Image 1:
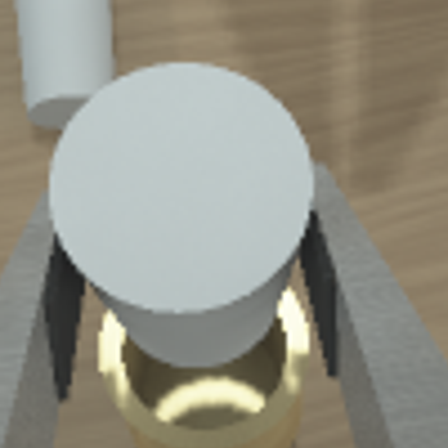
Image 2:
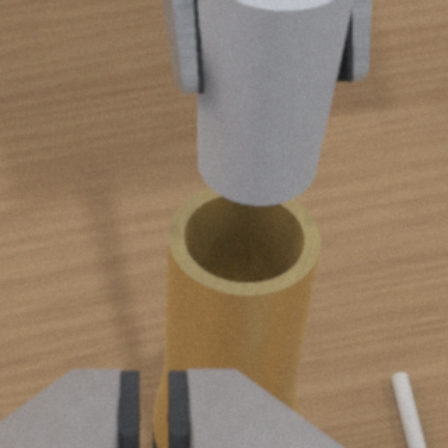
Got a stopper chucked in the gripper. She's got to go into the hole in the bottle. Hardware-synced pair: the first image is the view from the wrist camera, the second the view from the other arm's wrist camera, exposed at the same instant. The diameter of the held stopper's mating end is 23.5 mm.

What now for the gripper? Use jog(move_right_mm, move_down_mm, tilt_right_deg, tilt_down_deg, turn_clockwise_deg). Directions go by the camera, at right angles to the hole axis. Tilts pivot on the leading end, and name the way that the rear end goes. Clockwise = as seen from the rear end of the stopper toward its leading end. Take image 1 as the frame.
jog(0.2, 4.1, 0, 0, 0)
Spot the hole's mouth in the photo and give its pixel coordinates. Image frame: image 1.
(204,349)
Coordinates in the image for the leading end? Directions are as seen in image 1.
(196,285)
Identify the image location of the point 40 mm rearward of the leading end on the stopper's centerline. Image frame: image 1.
(181,192)
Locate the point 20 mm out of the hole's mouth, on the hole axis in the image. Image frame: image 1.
(199,322)
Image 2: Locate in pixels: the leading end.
(257,162)
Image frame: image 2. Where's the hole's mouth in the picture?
(244,237)
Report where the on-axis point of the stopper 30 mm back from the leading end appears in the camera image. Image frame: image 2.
(271,27)
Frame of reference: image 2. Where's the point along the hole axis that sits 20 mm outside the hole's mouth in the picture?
(251,163)
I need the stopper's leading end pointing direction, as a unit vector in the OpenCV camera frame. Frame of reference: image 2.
[-0.01, 0.59, 0.81]
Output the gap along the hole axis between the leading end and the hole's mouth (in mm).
24.2 mm
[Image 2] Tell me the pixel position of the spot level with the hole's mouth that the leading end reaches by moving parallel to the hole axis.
(247,252)
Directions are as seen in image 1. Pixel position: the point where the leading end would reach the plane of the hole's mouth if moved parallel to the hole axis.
(202,321)
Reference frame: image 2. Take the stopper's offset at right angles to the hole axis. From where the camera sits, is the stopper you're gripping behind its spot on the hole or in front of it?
In front
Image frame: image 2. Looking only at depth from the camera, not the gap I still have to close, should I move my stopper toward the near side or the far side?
Toward the far side.
